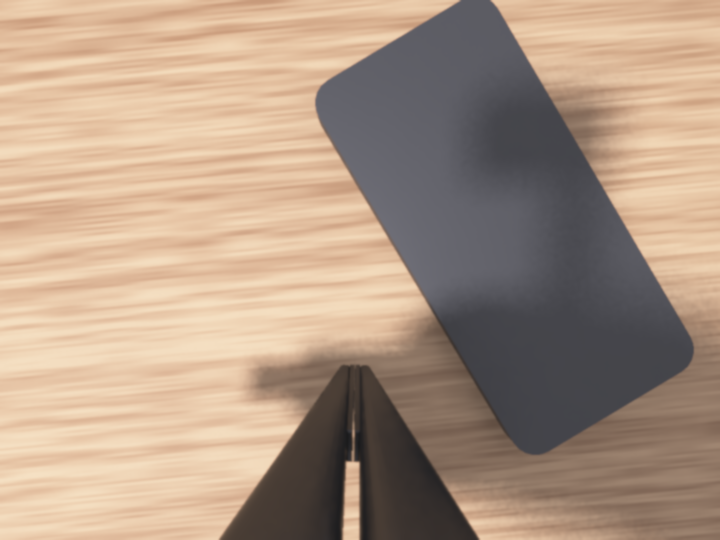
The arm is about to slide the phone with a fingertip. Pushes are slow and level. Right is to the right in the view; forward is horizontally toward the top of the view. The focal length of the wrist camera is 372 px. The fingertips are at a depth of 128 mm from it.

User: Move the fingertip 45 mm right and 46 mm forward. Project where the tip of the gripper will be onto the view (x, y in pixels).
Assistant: (484, 243)

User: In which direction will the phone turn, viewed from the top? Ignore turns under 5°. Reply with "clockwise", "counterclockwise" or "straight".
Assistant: straight

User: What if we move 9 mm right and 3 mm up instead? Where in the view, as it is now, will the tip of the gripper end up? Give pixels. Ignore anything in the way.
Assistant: (381, 380)

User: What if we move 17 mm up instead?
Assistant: (354, 393)

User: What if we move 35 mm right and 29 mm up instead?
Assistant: (484, 409)
